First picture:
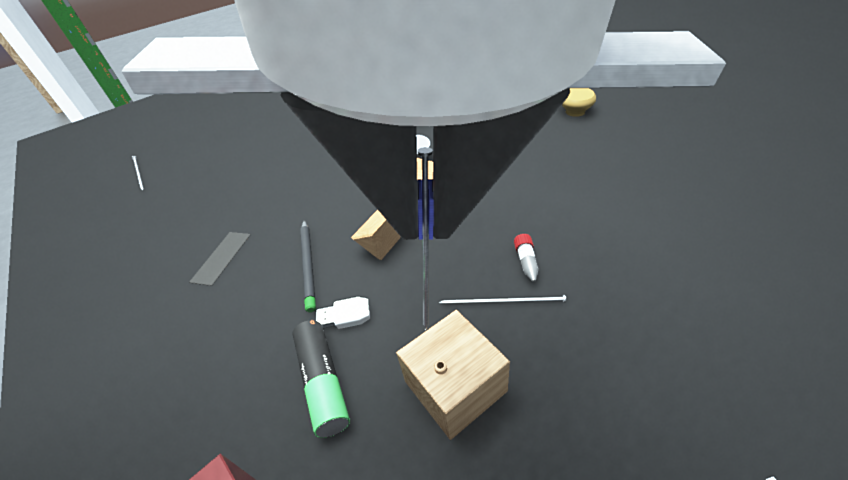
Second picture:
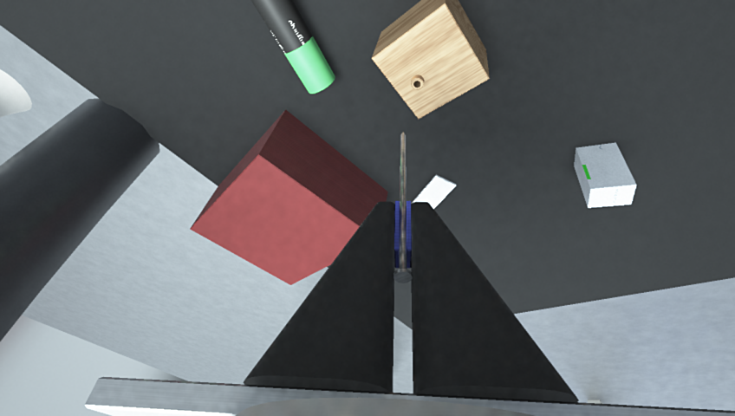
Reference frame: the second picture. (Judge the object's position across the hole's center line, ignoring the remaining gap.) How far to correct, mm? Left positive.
-2.6 mm

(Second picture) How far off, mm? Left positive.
2.6 mm

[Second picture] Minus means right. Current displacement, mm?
2.6 mm

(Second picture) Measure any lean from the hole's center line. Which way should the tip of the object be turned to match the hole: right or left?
Right

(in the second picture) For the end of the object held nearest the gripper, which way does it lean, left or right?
right

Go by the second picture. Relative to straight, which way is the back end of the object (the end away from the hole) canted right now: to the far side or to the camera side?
Camera side

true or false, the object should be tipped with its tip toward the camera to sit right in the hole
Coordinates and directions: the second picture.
true

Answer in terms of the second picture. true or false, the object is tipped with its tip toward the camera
false

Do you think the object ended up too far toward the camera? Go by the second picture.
No
